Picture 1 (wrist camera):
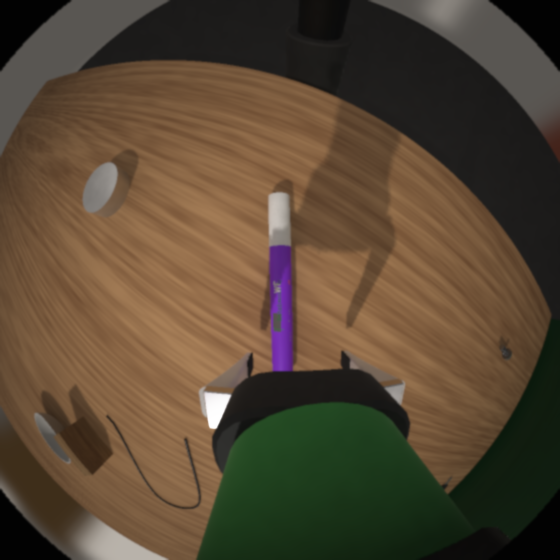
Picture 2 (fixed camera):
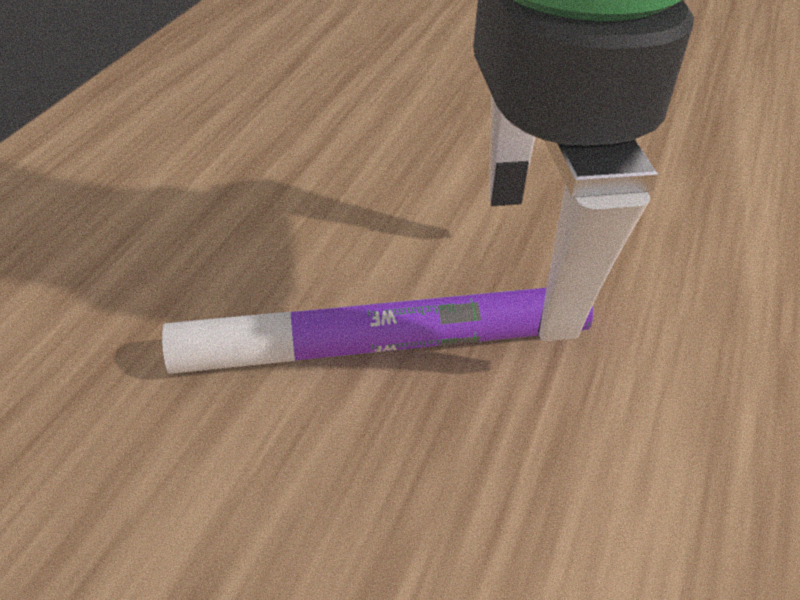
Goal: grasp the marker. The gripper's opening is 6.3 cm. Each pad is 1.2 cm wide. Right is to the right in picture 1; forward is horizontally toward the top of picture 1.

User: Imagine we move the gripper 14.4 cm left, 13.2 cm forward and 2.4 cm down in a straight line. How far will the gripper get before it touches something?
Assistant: About 5.4 cm
